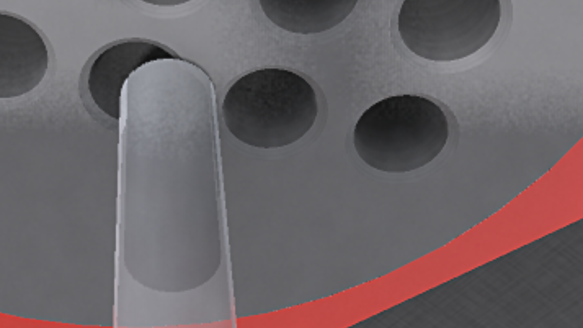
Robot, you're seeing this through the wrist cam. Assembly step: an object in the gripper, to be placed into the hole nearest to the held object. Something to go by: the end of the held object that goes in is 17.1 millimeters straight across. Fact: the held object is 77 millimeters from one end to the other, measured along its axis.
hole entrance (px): (135, 88)
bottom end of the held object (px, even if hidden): (167, 95)
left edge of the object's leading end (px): (125, 94)
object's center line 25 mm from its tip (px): (170, 182)
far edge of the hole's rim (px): (134, 128)
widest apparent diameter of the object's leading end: 85 px
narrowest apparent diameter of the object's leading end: 69 px
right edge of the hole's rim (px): (184, 90)
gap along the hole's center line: 2.4 mm
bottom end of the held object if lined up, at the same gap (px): (135, 95)
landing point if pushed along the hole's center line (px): (167, 88)
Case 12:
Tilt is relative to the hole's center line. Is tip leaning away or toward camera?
toward
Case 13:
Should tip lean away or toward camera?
away
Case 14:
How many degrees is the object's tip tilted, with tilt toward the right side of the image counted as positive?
-2°
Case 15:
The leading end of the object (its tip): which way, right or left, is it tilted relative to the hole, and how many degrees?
Left, 2°
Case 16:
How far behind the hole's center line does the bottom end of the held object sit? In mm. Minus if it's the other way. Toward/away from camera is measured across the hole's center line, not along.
-0.2
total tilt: 3°
